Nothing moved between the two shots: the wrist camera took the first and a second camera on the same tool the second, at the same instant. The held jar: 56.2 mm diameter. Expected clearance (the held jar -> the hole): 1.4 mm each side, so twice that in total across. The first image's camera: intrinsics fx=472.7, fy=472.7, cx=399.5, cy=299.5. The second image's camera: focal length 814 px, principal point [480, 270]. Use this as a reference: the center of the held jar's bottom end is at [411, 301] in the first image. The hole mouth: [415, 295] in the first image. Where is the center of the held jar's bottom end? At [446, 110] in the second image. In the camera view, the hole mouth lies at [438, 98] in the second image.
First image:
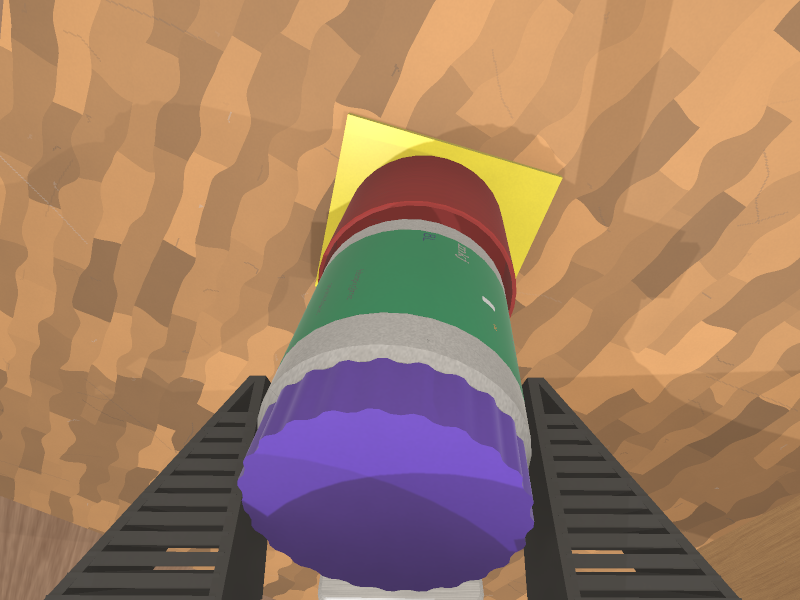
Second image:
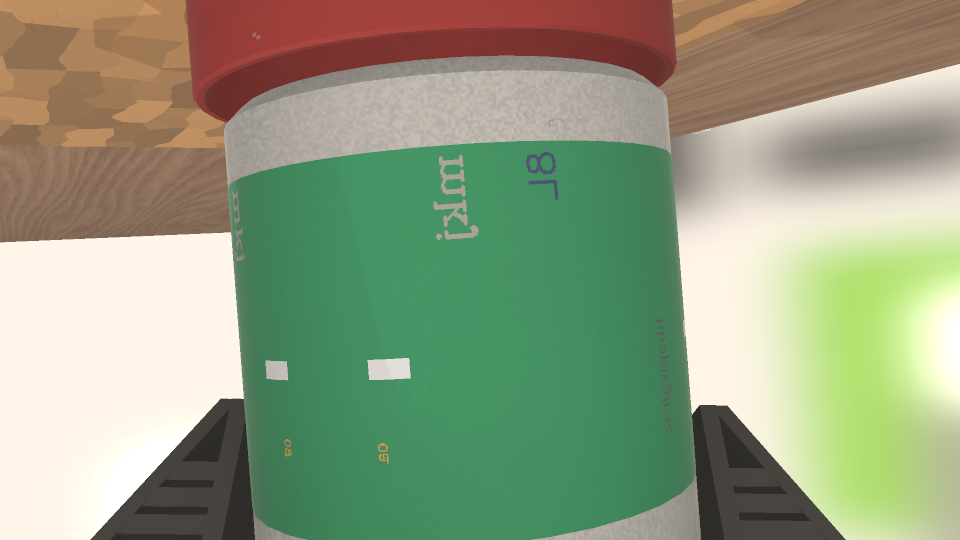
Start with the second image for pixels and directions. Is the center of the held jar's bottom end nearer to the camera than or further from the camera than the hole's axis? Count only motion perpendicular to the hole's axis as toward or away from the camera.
Nearer
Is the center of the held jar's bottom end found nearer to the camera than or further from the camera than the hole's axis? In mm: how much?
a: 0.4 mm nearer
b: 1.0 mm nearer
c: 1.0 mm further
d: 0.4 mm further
b
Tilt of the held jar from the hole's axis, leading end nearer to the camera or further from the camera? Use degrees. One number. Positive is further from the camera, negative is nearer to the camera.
0.0
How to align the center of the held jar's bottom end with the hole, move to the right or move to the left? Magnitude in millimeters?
Left, 0.9 mm
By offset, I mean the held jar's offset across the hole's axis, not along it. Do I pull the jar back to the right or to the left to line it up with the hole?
left
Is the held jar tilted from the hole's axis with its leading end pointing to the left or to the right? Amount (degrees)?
0.0 deg
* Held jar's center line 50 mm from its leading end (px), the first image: [395, 424]
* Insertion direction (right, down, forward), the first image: [0.09, -0.54, 0.84]
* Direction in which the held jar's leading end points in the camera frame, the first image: [0.09, -0.54, 0.84]
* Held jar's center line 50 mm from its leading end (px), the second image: [475, 490]
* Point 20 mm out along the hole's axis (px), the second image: [450, 248]
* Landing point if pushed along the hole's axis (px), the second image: [445, 95]
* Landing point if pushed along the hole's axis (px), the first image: [412, 298]
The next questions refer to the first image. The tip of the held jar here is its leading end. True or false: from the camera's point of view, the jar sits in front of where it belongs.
False
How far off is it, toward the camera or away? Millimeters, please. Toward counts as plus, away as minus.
-1.1 mm
